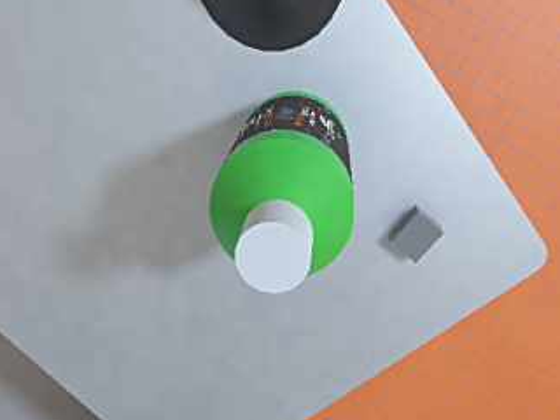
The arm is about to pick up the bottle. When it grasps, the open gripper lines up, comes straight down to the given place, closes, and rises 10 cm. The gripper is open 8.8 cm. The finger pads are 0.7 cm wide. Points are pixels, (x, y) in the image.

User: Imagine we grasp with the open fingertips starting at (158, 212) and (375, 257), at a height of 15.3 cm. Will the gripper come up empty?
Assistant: No.
